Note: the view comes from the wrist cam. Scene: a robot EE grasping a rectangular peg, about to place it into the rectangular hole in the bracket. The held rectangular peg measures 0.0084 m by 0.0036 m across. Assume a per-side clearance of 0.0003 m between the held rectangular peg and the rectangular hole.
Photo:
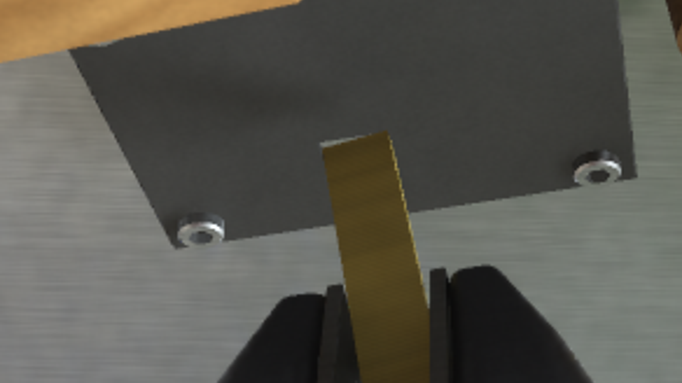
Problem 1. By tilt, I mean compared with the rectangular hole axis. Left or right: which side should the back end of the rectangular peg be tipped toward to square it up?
Left
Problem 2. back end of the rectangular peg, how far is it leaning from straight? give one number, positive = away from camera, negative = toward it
-9°
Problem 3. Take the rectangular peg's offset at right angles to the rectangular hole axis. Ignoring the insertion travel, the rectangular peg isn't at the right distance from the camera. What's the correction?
Move it farther from the camera.
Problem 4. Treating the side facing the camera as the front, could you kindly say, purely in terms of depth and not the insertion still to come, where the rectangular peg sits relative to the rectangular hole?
In front of it
